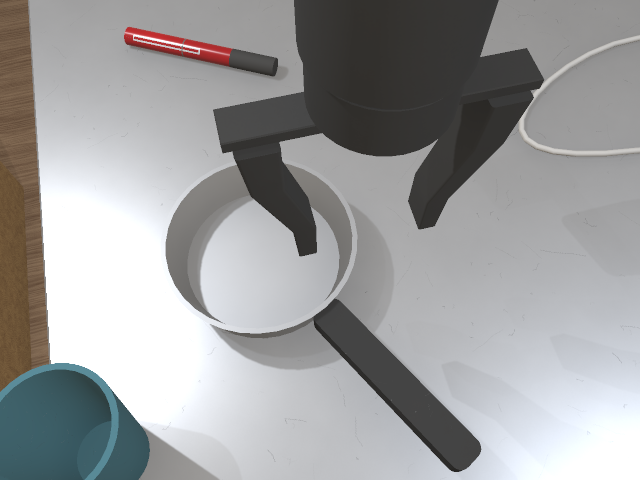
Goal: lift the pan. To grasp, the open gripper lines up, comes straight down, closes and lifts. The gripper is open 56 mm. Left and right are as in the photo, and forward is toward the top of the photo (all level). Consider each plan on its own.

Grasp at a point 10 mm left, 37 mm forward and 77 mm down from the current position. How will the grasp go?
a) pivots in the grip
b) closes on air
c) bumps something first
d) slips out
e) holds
b

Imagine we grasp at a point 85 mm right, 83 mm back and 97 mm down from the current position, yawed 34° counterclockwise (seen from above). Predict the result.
A finger hits the pan on the way in.
